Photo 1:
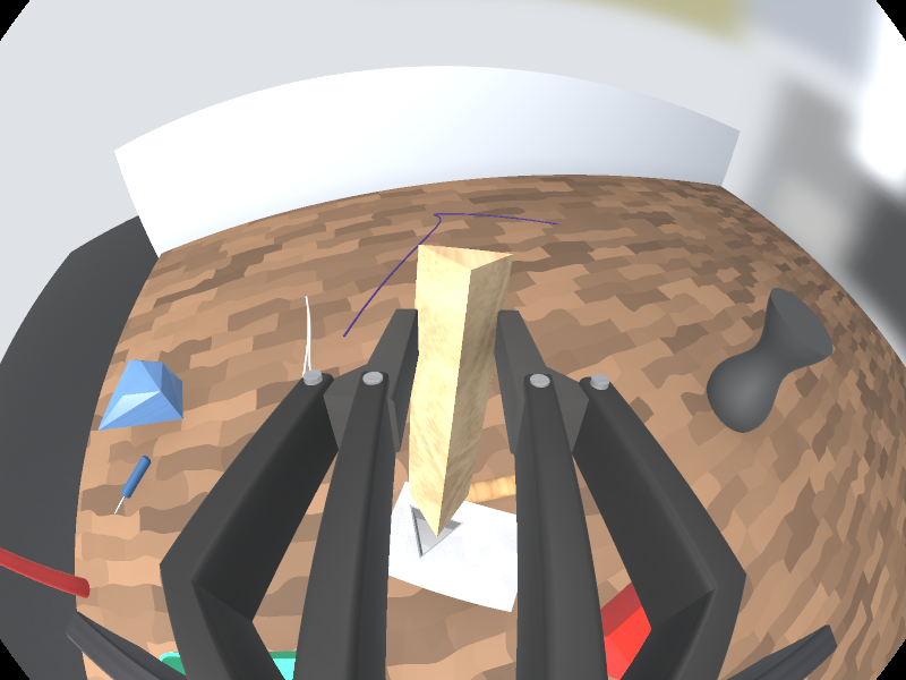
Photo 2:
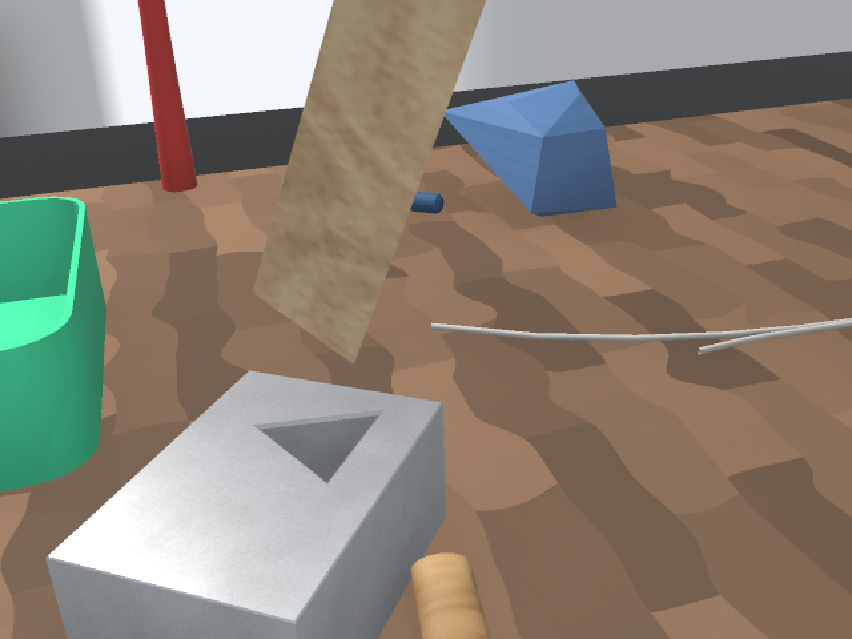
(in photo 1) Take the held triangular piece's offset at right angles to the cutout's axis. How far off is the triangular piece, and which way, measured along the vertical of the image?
5 mm toward the top

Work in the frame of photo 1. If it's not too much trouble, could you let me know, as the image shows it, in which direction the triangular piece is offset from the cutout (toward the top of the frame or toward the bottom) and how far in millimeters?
Toward the top of the frame, 5 mm

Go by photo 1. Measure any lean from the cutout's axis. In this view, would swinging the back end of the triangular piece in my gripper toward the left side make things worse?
No

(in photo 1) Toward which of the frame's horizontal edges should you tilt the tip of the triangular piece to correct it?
Toward the top edge

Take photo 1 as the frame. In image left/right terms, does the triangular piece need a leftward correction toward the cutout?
Yes

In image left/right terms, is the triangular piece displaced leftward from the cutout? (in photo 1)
No

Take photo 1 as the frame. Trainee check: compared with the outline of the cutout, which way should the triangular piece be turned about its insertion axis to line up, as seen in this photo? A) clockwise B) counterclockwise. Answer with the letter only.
A

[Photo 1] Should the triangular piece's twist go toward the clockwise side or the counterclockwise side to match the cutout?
clockwise
